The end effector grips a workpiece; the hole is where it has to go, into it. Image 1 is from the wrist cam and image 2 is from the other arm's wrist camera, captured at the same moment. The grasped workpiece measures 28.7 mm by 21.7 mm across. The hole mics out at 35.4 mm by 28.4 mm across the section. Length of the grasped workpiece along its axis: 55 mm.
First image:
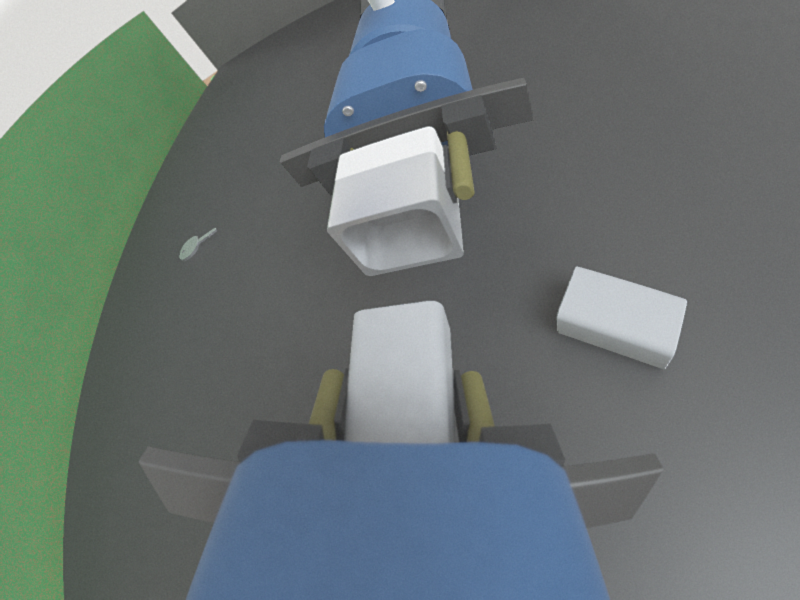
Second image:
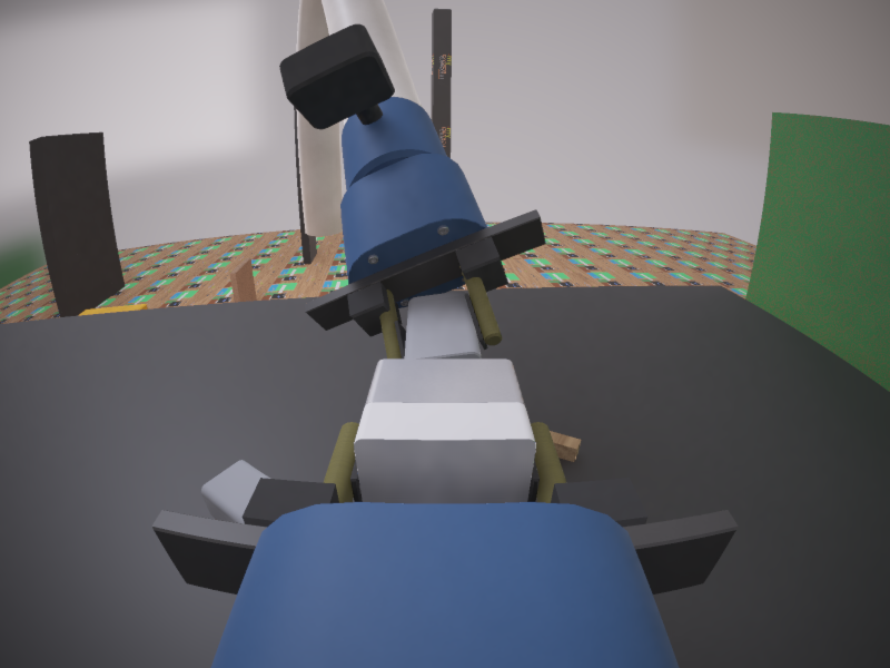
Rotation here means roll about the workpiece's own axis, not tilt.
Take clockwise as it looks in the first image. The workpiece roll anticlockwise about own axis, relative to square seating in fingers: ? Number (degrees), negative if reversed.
15

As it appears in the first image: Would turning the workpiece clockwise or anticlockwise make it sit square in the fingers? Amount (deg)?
15° clockwise
